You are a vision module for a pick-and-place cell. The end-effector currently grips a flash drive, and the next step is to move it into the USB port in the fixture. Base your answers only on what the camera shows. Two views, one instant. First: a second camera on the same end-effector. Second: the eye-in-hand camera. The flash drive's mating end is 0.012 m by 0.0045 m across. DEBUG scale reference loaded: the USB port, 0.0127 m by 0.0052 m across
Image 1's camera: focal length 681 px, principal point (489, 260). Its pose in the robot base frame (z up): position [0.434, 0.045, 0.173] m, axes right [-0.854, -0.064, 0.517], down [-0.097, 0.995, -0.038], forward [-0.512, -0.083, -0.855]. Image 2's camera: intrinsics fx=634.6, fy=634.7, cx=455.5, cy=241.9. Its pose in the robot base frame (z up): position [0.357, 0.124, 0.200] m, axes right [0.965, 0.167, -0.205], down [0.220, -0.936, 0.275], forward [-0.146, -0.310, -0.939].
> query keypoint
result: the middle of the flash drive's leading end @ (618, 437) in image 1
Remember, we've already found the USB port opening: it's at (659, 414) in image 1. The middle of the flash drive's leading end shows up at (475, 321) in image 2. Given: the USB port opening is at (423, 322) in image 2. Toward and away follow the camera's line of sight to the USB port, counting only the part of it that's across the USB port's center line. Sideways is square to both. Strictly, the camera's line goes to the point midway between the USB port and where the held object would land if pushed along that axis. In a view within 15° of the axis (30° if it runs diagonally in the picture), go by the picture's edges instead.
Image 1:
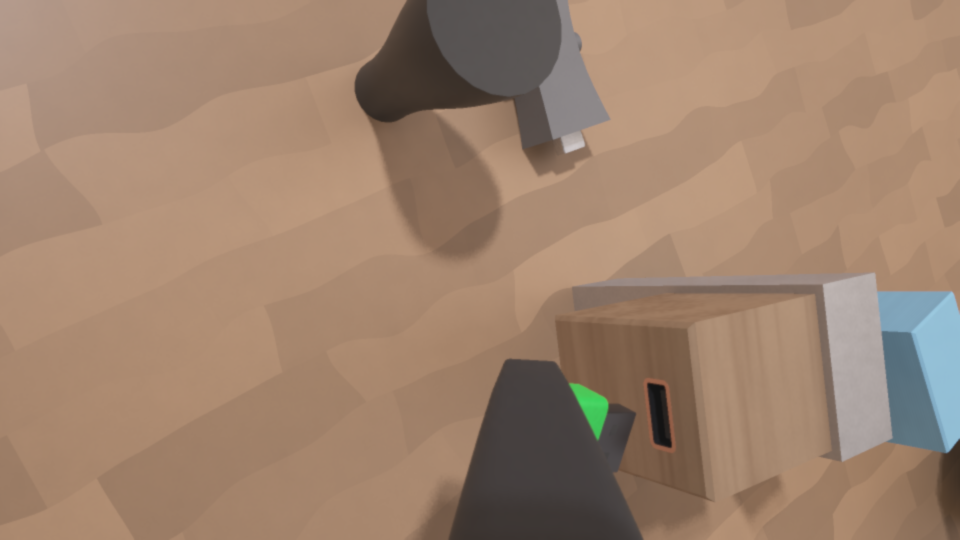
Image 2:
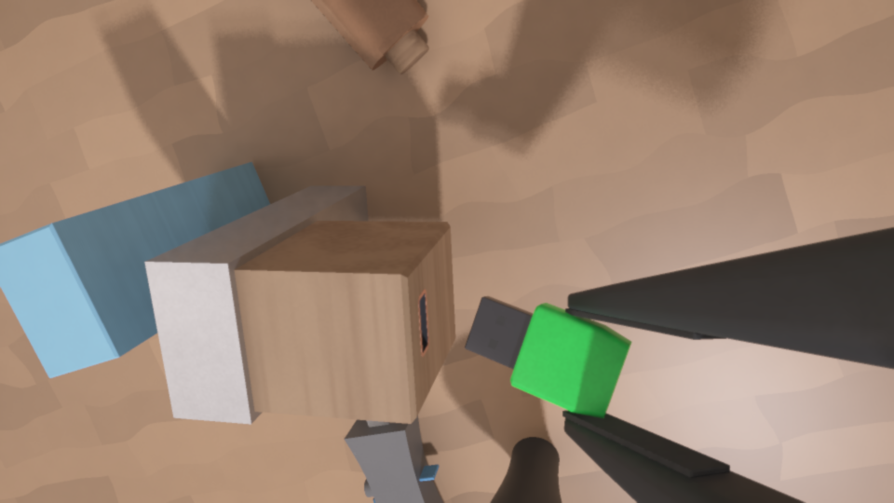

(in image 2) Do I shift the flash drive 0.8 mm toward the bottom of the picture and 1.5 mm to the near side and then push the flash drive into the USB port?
Not yet. That move goes the wrong way. Swing the flash drive's tail end 19 degrees toward the top of the picture and 5 degrees to the far side, pivoting on its tip. Turn it 17 degrees counterclockwise, as seen from its tail end. Shift the flash drive 0.8 mm toward the bottom of the picture and 1.5 mm to the far side. Then guide it straight in.
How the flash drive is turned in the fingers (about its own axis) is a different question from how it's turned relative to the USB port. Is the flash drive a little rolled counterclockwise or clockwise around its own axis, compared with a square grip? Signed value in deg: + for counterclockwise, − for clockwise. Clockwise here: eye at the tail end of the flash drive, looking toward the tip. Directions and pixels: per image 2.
-1
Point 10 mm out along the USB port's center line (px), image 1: (622, 427)
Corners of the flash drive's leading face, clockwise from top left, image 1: (618, 403), (637, 412), (618, 472), (600, 461)
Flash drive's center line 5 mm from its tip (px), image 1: (602, 438)
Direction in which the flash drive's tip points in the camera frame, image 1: [0.72, 0.16, 0.68]
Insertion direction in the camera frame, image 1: [0.85, -0.12, 0.52]
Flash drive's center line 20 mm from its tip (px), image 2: (562, 356)
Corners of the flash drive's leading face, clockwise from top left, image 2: (481, 296), (487, 295), (470, 346), (463, 348)
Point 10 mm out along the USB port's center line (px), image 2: (467, 324)
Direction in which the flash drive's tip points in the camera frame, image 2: [-0.89, -0.32, 0.32]
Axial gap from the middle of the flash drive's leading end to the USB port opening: 12.1 mm
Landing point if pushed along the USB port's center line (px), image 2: (422, 319)
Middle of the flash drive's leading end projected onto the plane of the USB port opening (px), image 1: (664, 422)
